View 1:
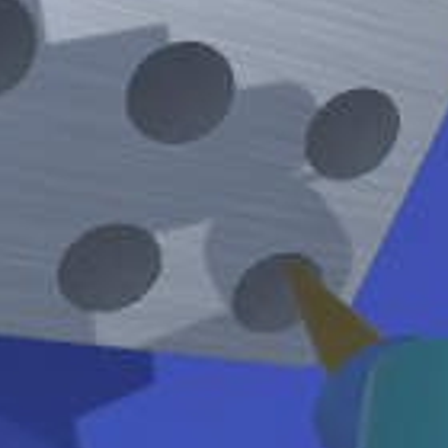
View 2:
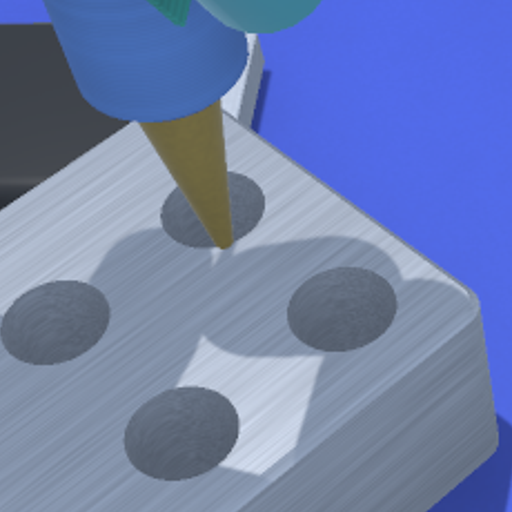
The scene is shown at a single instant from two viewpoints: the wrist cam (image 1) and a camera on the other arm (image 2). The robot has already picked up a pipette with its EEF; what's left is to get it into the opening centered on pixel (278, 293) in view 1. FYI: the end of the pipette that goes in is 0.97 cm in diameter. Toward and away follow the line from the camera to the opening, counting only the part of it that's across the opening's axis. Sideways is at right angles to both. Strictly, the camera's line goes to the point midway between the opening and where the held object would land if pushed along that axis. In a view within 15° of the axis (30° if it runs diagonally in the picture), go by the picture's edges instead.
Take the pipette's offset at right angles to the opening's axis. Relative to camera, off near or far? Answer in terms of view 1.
Near
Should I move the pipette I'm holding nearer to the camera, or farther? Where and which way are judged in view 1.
I should move it farther.
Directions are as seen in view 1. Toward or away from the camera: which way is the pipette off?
Toward the camera
